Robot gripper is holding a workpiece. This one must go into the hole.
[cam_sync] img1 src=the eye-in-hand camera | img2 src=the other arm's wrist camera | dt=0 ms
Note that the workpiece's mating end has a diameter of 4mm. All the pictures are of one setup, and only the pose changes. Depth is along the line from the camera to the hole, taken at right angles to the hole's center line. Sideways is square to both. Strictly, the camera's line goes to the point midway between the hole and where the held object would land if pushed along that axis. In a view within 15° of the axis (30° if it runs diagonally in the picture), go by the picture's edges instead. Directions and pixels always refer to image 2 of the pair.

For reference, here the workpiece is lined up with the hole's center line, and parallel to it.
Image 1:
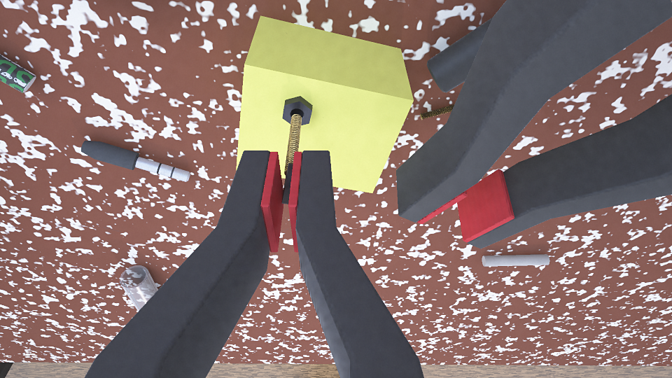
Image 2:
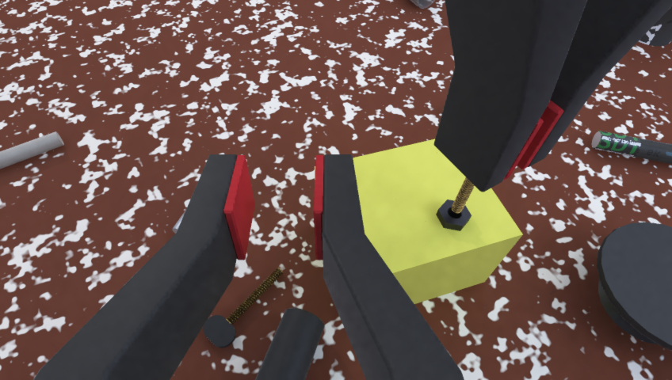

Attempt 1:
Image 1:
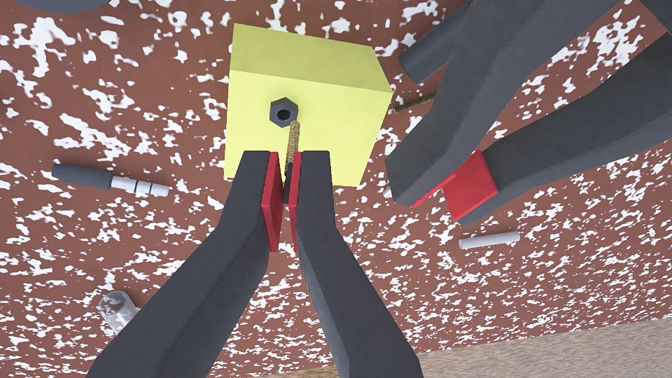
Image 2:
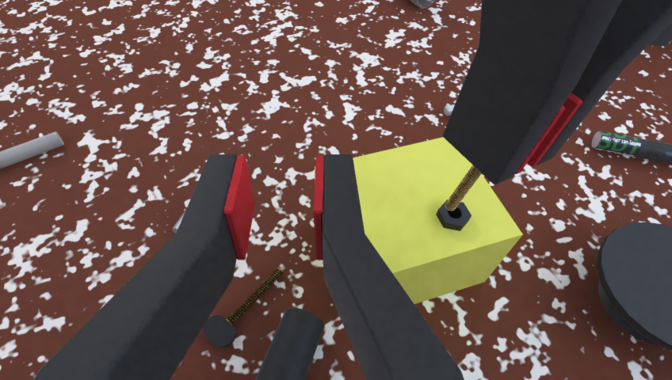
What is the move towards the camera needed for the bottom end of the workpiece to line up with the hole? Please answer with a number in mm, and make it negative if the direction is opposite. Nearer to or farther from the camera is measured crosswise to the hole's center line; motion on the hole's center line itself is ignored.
-3.2
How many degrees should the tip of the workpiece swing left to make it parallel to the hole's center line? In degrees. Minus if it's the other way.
-7.1

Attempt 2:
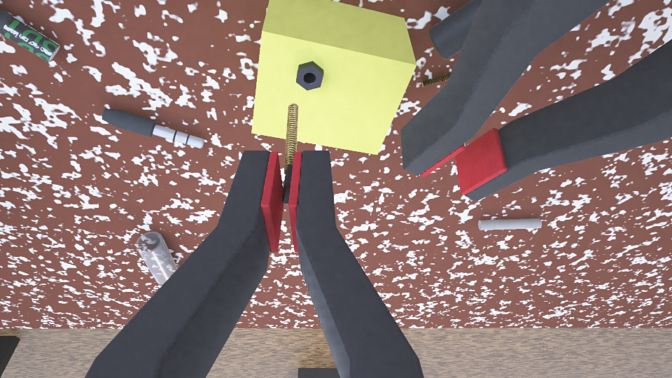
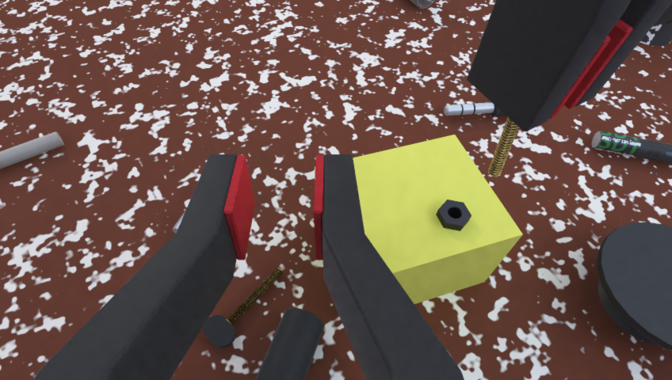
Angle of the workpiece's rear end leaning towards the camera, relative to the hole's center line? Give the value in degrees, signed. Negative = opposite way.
-1.8
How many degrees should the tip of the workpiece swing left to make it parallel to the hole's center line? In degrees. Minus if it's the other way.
5.8

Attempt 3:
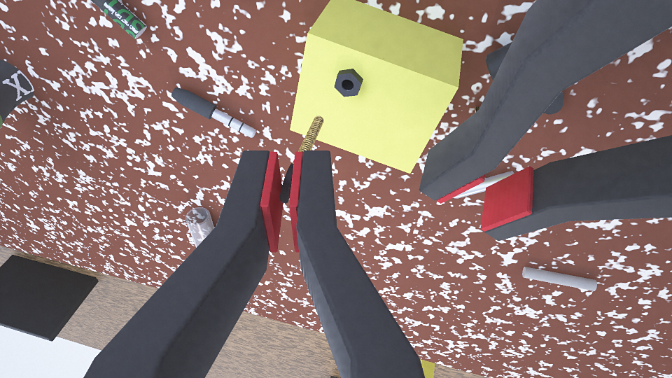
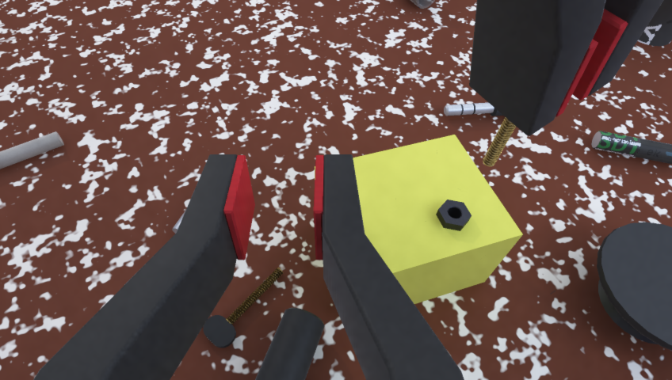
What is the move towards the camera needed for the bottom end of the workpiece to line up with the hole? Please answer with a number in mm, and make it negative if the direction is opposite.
4.0
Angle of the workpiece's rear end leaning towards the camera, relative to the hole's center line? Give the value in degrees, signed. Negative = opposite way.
1.7
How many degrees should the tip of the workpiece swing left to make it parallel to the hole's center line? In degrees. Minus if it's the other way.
-0.7

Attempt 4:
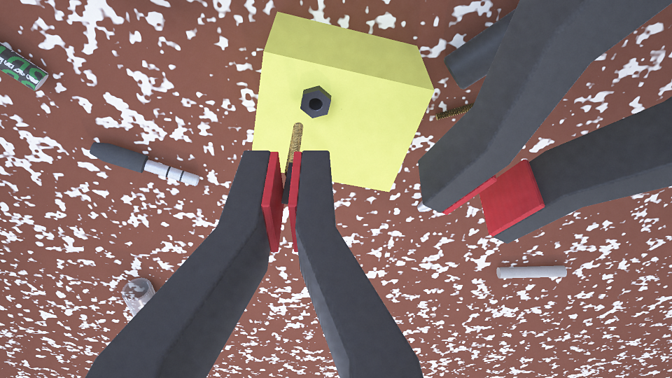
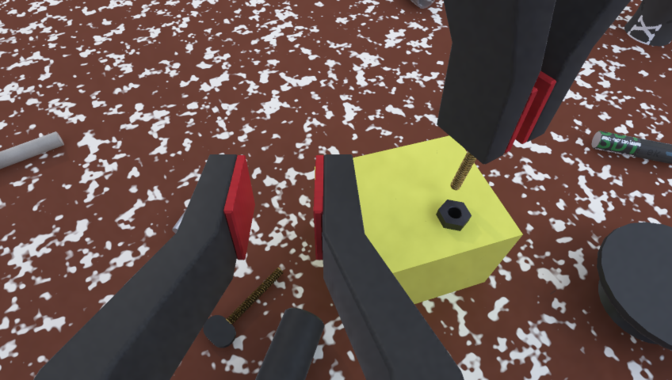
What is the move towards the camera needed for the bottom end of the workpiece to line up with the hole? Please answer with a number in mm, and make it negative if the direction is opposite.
10.1
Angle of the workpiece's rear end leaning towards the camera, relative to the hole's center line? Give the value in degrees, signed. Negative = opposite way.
0.5
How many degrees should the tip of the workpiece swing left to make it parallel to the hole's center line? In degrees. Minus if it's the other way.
-2.5
